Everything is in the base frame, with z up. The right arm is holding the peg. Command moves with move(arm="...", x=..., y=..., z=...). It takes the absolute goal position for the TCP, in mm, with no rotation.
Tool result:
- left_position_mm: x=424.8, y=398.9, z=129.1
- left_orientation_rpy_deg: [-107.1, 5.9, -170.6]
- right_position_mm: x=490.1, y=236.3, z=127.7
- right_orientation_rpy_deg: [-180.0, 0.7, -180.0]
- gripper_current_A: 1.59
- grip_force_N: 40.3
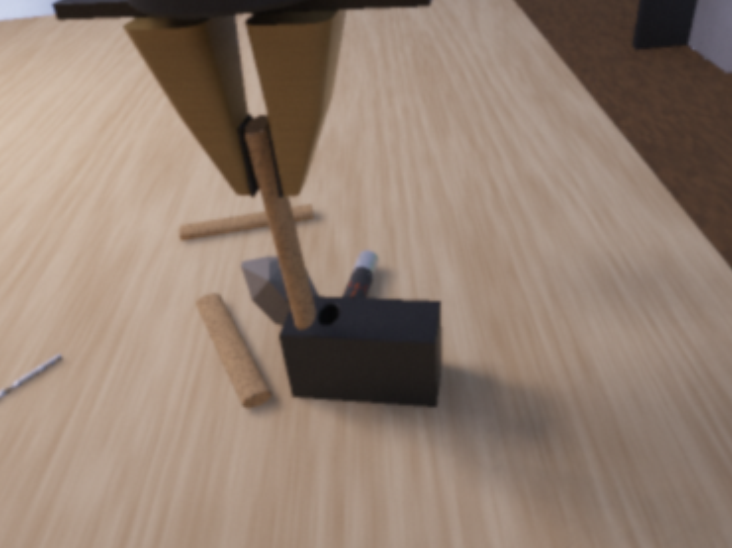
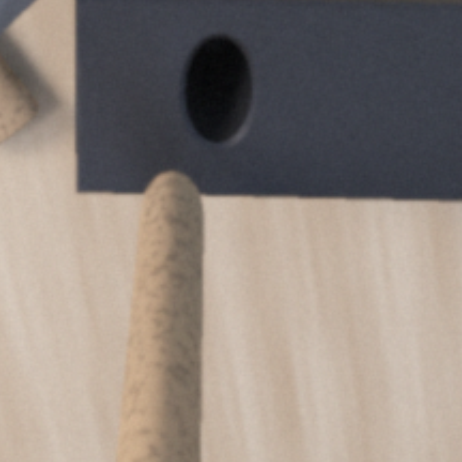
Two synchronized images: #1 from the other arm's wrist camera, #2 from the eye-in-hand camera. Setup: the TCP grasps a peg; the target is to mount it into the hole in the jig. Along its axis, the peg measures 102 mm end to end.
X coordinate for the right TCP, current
490.1
